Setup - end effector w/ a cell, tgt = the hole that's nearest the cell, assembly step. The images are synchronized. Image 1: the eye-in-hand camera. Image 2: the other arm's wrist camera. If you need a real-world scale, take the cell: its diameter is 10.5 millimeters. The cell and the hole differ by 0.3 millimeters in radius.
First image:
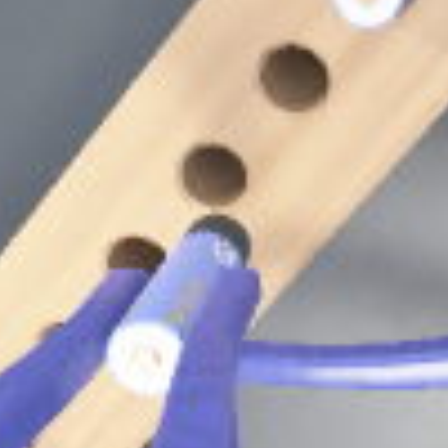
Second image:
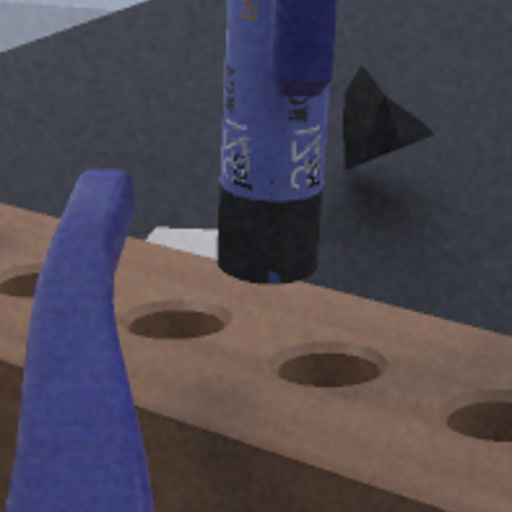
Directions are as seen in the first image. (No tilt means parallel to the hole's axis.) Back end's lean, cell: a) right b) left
a

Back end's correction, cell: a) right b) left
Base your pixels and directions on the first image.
b

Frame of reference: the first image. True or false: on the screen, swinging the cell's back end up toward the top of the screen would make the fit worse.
True

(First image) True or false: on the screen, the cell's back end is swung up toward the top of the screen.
True

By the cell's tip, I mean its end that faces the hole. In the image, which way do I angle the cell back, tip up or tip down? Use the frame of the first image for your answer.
Tip up

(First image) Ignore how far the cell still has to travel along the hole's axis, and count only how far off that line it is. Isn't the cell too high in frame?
No

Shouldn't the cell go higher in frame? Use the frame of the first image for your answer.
Yes

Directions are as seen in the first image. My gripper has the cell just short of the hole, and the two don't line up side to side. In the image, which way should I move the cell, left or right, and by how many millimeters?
Left, 4 mm
